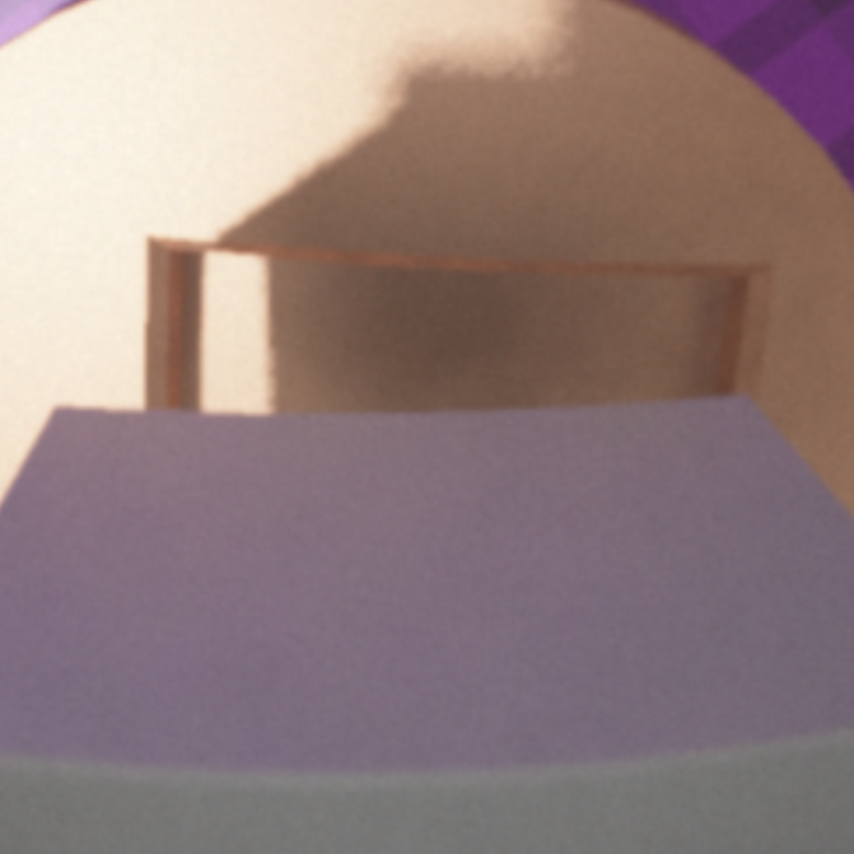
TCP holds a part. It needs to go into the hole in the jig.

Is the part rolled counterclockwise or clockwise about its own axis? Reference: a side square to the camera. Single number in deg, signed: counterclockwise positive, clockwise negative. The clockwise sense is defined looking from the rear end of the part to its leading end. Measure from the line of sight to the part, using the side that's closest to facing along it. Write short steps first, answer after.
Across its leading end, its midline runs from x=71, y=682 to x=713, y=671
Square to the camera, that would run from x=74, y=705 to x=715, y=648
So it's rolled about 5° clockwise
Answer: -5
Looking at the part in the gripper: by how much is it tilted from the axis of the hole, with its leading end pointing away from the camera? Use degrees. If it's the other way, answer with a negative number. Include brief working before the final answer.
Leading end at x=396, y=693
10 mm back along its center line: x=402, y=774
If it were straight, that would be at x=389, y=782
The difference has a component of 7.9 px toward the camera
At about 10.55 px/mm, that's 7.9 / 10.55 = 0.7 mm
Its rear end leans asin(0.7 / 10) = 4° that way, so its leading end points away from the camera
Answer: 4
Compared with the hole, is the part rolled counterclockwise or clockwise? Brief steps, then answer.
Across its leading end, its midline runs from x=71, y=682 to x=713, y=671
Matched to the hole, that would run from x=70, y=671 to x=711, y=683
So it's rolled about 3° counterclockwise
Answer: counterclockwise
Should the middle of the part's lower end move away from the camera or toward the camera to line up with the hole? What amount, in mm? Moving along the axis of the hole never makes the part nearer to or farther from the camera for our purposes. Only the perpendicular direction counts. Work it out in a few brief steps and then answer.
Leading end at x=396, y=693, hole at x=439, y=529
Gap along the axis ≈ 21.4 mm
Pushed straight in, it lands at x=406, y=543
Its miss has a component of 14.7 px away from the camera
Scale that way ≈ 9.55 px/mm
Offset = 14.7 / 9.55 = 1.5 mm
Answer: 1.5 mm toward
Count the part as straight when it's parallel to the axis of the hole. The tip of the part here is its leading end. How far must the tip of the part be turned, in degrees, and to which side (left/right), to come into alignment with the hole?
5 degrees, right
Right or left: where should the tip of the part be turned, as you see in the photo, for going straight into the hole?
right
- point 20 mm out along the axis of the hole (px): x=435, y=667
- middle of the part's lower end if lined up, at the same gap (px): x=435, y=678
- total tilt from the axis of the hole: 6°
